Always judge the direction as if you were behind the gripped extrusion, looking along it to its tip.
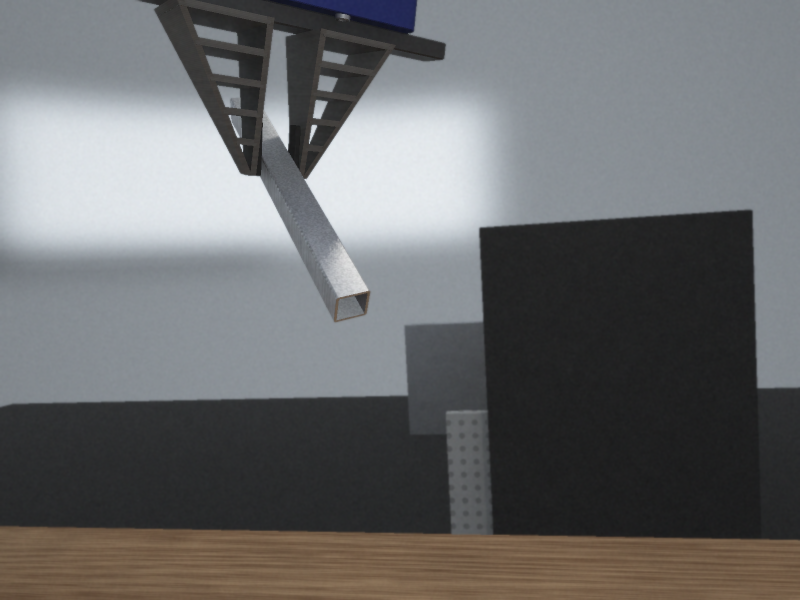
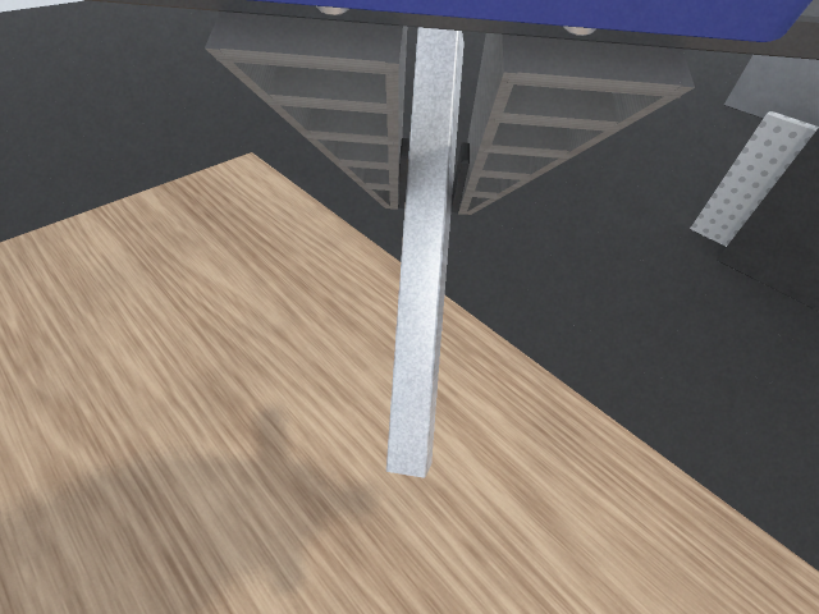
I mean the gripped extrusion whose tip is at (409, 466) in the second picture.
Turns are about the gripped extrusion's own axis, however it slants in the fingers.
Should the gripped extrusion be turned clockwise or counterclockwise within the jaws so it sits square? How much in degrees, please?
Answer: counterclockwise, 13 deg
